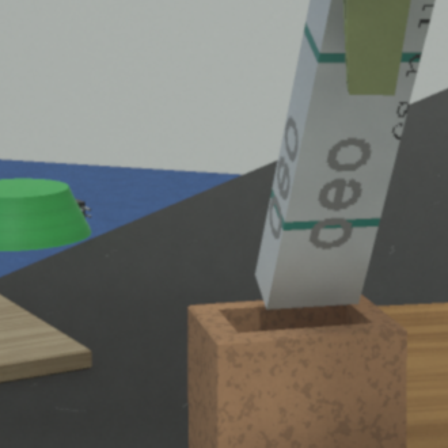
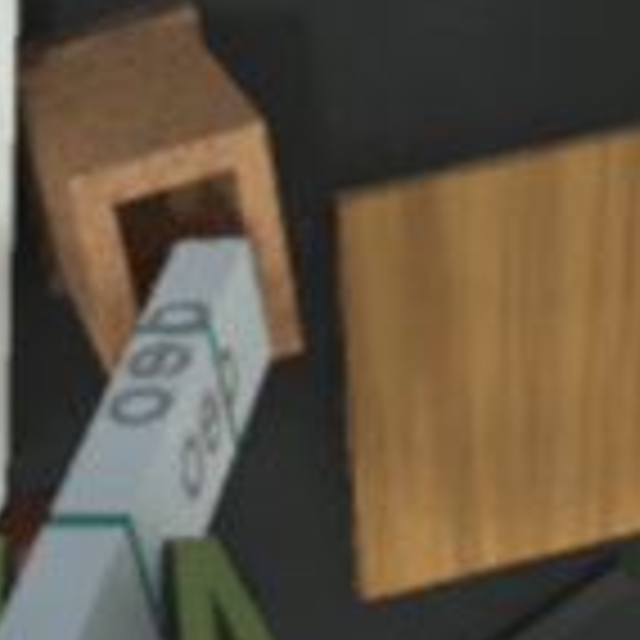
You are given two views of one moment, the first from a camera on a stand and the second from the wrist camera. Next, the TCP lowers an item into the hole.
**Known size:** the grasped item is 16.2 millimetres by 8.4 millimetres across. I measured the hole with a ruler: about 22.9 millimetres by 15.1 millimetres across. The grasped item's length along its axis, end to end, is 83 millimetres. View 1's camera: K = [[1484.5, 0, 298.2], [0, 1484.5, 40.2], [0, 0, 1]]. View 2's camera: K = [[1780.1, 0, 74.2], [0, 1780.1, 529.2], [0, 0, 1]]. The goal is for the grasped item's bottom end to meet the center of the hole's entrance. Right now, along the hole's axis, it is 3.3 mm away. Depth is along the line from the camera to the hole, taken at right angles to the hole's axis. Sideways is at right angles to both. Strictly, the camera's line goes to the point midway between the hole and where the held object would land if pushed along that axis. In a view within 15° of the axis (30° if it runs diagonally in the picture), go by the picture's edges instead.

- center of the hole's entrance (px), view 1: x=294, y=316
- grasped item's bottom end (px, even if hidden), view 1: x=306, y=291
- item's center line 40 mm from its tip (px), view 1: x=348, y=103
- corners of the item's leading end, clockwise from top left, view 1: x=259, y=279, x=342, y=274, x=353, y=304, x=268, y=309
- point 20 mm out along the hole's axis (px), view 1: x=294, y=198
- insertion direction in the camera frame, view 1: [0.00, 1.00, 0.08]
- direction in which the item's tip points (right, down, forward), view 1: [-0.16, 0.82, 0.54]
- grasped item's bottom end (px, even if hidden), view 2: x=226, y=295
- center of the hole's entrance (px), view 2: x=191, y=270
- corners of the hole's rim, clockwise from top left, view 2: x=112, y=204, x=234, y=166, x=265, y=332, x=150, y=367
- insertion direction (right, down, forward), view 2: [-0.21, -0.55, 0.81]
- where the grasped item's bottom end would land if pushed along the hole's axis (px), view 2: x=218, y=283
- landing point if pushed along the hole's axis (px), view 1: x=306, y=310

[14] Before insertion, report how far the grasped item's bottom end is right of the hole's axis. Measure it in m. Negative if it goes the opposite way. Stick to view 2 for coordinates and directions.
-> 0.002

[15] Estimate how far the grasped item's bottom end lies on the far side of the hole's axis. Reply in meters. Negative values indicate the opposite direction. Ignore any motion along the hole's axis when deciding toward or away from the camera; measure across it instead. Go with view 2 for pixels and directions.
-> 0.004

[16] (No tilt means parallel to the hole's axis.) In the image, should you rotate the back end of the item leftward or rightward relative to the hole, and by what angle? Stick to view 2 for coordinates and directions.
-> Rightward, 29°

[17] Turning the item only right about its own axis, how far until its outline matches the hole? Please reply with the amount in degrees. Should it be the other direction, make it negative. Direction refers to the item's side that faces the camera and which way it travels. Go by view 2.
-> 1

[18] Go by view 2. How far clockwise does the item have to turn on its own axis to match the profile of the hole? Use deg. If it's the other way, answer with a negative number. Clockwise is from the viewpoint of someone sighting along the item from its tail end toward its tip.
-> 1

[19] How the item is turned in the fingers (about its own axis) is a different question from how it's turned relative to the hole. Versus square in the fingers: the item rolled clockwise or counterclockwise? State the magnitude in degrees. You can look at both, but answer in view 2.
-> counterclockwise, 15°

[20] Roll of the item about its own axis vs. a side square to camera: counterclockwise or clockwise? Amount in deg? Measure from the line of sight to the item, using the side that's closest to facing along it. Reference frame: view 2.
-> counterclockwise, 30°

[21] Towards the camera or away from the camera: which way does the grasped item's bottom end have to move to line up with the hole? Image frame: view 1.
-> towards

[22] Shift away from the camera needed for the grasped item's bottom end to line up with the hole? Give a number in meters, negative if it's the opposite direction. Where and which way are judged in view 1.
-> -0.004
